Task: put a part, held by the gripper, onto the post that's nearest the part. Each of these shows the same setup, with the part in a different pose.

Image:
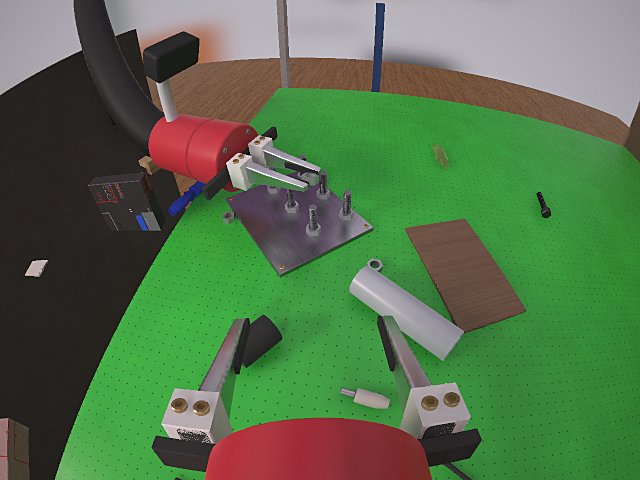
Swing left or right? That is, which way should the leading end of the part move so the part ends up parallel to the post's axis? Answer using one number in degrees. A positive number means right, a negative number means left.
5.7

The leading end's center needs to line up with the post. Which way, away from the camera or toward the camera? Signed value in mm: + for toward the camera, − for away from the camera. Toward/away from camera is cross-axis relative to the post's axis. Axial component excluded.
1.3

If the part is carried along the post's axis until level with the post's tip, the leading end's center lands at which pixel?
(310, 206)

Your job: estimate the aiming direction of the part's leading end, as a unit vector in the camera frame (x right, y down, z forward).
[-0.08, 0.82, 0.56]

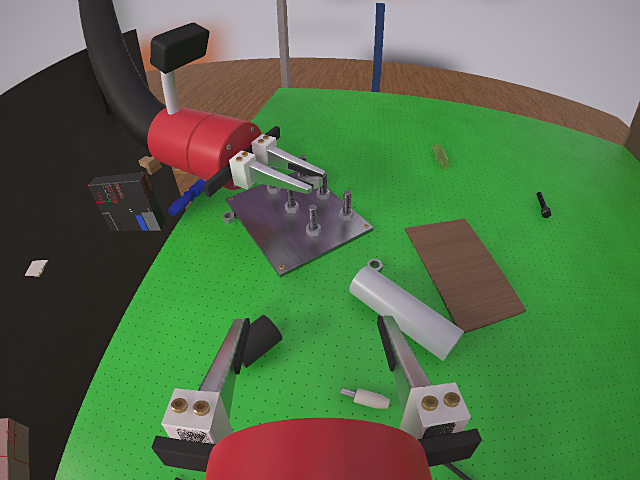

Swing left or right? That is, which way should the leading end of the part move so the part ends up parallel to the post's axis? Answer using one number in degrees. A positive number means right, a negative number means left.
-4.8

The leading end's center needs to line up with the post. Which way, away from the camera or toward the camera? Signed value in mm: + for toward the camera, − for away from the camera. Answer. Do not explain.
-2.6

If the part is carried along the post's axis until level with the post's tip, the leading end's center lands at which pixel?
(315, 208)

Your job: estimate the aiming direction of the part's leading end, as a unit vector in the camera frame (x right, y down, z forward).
[0.10, 0.84, 0.53]

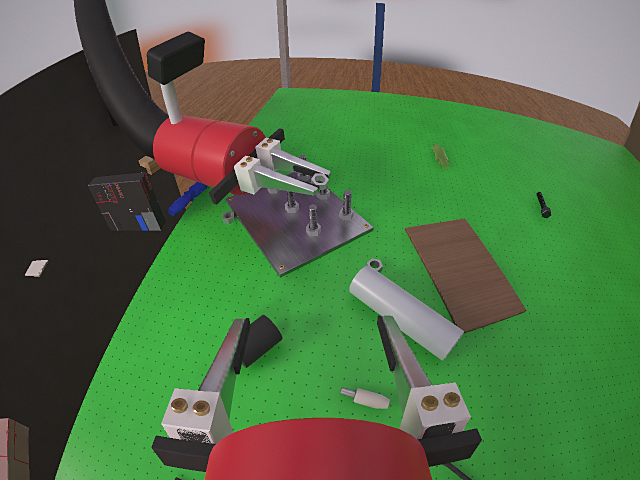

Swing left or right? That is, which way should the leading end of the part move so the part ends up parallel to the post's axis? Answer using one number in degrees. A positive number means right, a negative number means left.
6.4

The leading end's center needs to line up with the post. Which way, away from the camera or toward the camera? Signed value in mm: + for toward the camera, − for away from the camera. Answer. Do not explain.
-3.4

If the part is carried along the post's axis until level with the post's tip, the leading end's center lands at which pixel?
(319, 209)

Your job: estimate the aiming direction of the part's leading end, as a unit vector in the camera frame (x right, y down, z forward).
[-0.11, 0.51, 0.85]

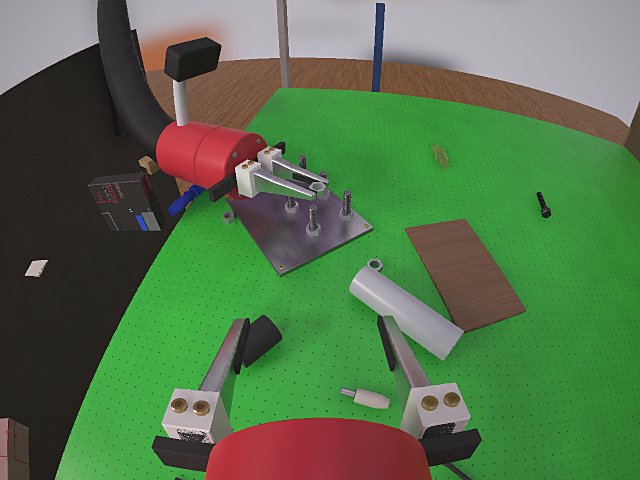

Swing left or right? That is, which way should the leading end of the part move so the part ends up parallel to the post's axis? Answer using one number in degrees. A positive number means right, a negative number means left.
-2.2

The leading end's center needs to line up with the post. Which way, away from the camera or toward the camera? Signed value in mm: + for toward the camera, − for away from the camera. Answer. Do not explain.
-3.2

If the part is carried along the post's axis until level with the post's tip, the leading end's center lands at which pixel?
(318, 209)

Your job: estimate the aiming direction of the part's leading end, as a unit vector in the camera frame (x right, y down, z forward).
[0.05, 0.66, 0.75]

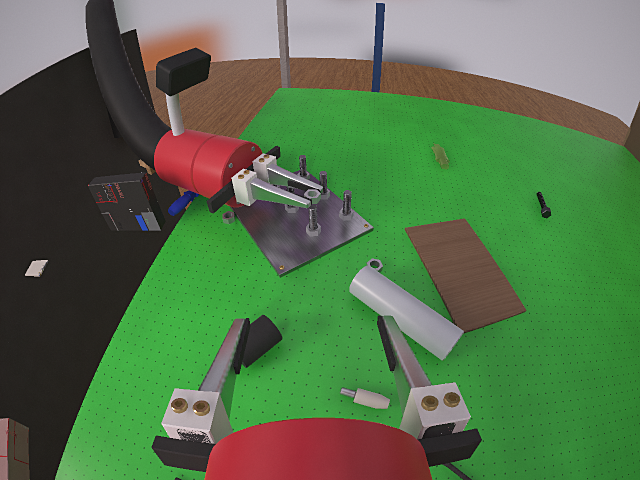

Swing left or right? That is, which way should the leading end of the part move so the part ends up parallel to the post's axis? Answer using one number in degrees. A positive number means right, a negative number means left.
0.0

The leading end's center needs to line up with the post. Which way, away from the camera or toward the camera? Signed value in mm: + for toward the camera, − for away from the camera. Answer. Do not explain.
0.0

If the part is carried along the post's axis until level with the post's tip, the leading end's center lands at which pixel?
(312, 207)

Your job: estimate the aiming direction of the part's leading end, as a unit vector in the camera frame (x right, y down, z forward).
[0.01, 0.71, 0.71]
